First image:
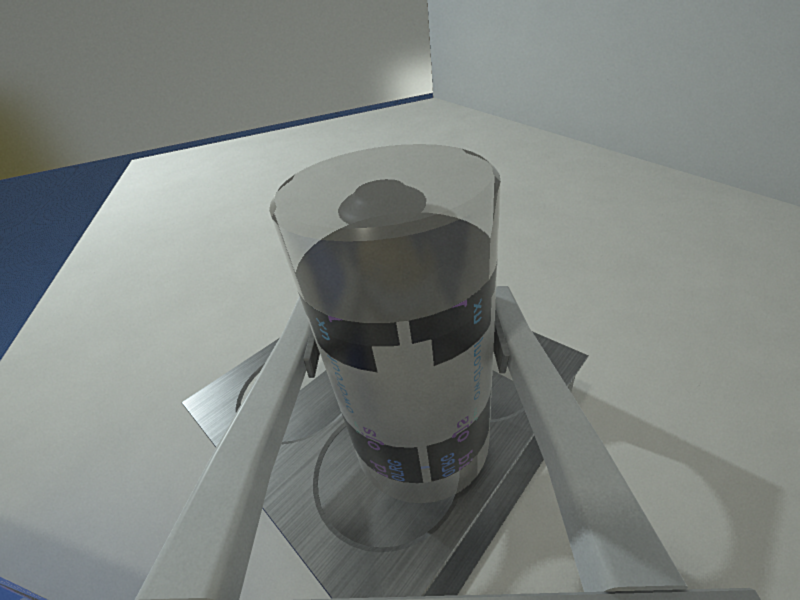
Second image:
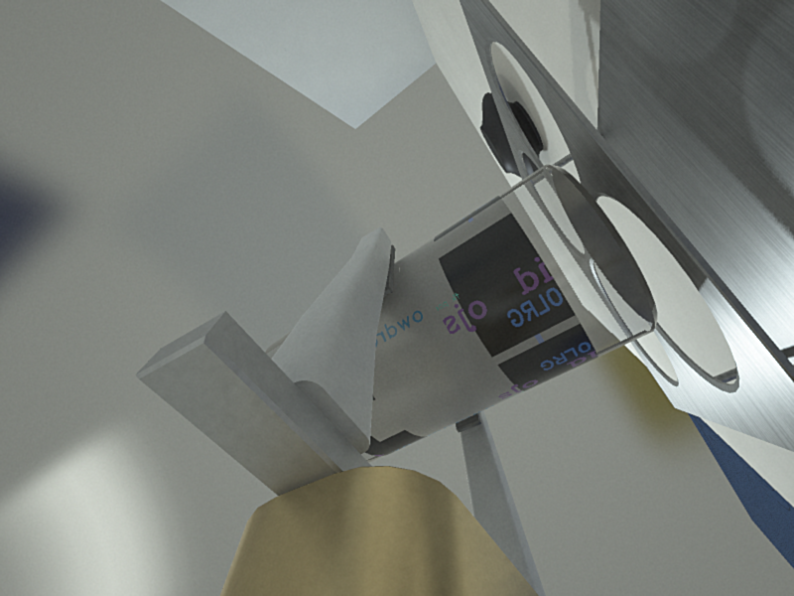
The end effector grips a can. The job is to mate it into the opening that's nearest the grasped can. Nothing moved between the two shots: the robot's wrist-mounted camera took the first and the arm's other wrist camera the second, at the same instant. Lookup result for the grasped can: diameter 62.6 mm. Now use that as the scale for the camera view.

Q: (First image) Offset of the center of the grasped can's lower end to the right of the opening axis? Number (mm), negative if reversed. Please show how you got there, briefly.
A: Leading end at [422, 437], opening at [387, 466]
Gap along the axis ≈ 5.7 mm
Pushed straight in, it lands at [423, 443]
Its miss has a component of 39.1 px to the right
Scale that way ≈ 2.1 px/mm
Offset = 39.1 / 2.1 = 18.6 mm
So: 18.6

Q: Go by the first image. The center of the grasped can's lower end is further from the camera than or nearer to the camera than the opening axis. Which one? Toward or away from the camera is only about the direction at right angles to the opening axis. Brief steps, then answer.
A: The first image: leading end at [422, 437], opening at [387, 466]
The second image: leading end at [599, 244], opening at [651, 288]
Let g be the gap along the axis, d the offset away from the first image's camera, and s the offset to the right in the first image
s ≈ 18.6 mm
In the first image it looks 7.3 mm out along the axis: 0.49 g + 0.87 d - 0.09 s = 7.3
In the second image it looks 4.9 mm out along the axis: 0.98 g + 0.18 d - 0.1 s = 4.9
Solving: g = 5.6 mm, d = 7.2 mm
So: further
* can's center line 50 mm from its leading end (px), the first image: [411, 366]
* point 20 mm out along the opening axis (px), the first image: [381, 442]
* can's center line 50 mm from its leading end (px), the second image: [467, 317]
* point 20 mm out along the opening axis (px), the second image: [590, 318]
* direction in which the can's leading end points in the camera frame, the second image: [0.81, -0.50, -0.30]
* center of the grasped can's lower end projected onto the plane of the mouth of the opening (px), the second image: [616, 234]

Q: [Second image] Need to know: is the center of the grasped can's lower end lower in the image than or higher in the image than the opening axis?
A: higher

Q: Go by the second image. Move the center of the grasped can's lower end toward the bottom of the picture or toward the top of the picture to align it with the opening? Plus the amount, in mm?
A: down, 19.8 mm
